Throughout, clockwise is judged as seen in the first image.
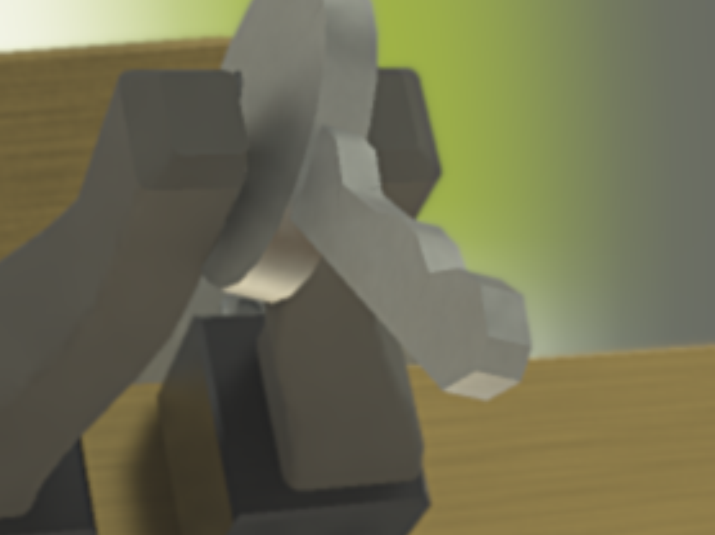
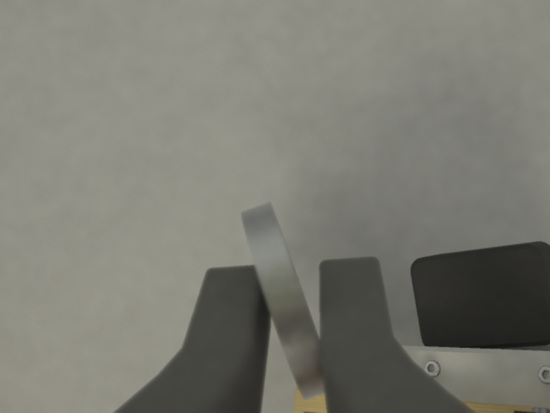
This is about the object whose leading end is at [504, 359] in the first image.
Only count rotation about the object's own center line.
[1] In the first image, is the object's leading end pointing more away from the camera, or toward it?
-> toward
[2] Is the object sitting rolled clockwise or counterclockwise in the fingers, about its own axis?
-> clockwise
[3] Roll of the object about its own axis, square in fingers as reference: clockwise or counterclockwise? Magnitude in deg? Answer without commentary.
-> clockwise, 16 degrees
